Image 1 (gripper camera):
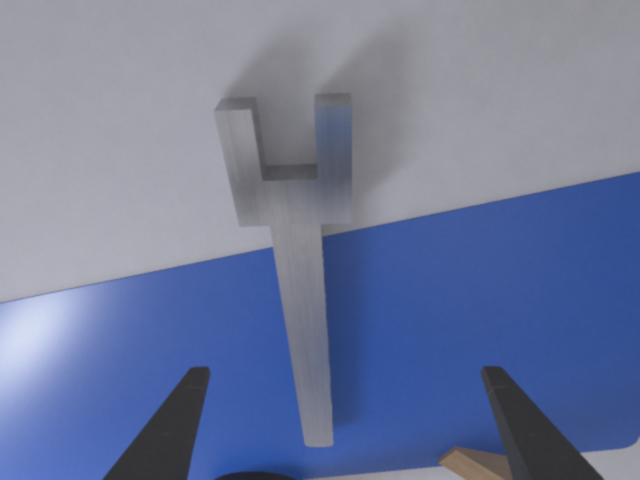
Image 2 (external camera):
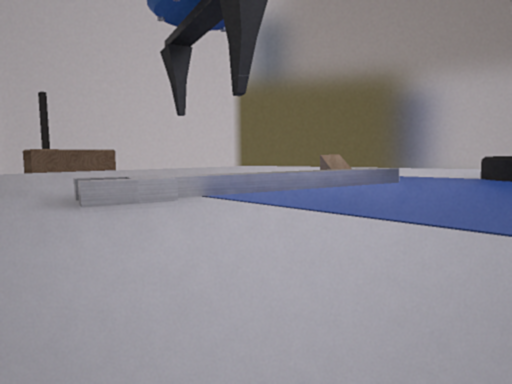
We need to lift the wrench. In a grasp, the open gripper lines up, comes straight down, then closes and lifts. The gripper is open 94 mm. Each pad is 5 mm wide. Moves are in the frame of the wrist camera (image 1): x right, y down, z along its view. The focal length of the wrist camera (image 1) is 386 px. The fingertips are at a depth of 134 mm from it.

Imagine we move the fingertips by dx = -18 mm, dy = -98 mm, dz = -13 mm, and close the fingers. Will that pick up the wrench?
No

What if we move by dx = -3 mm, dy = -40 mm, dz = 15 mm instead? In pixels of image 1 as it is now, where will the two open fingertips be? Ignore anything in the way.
(212, 252) and (456, 250)

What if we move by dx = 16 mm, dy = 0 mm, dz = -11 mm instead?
(248, 381) and (547, 381)
